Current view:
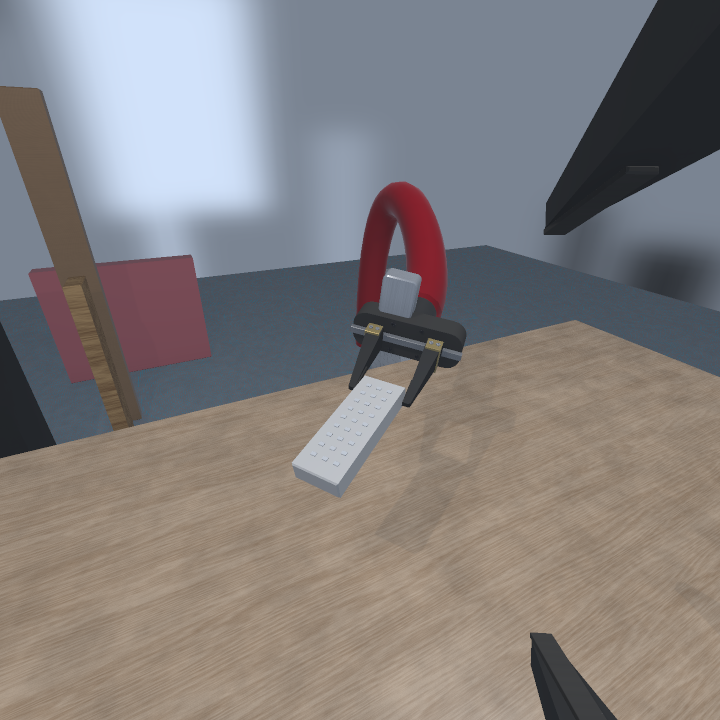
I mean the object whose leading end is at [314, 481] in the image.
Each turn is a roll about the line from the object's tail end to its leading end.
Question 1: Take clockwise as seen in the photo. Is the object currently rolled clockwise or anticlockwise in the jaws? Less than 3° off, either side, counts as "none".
Anticlockwise

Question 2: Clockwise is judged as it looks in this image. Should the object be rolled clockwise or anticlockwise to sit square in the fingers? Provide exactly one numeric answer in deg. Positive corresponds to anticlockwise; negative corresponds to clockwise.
-9

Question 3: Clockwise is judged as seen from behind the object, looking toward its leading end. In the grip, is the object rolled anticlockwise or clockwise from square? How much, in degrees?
9° clockwise
